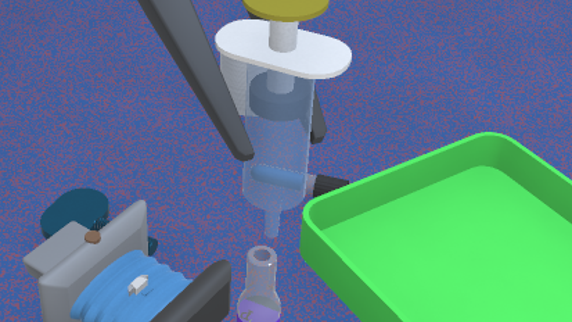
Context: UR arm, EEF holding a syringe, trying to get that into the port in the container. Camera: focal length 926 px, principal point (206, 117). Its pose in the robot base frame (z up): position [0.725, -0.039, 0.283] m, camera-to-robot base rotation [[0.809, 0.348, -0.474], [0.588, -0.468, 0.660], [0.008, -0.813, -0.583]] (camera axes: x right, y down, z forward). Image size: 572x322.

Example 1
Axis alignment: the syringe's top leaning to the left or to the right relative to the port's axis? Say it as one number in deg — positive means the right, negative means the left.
0
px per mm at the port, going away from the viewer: 2.2
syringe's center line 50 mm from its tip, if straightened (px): (279, 102)

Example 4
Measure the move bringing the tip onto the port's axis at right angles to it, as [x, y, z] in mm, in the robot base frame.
[-1.7, -2.1, 0.0]

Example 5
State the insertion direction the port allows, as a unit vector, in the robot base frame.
[0.00, 0.00, -1.00]
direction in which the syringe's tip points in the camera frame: [0.00, 0.82, 0.57]
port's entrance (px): (262, 255)
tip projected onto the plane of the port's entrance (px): (270, 253)

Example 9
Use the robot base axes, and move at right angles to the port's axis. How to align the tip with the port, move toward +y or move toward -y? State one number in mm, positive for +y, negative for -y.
-2

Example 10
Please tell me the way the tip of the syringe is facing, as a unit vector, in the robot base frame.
[0.01, -0.01, -1.00]
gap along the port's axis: 9 mm
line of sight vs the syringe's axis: 48 degrees

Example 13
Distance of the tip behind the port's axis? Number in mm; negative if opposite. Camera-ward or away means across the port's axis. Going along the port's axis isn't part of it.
1

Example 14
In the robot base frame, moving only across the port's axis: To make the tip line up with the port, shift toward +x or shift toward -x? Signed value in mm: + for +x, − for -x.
-2
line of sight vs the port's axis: 46 degrees
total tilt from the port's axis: 1 degree
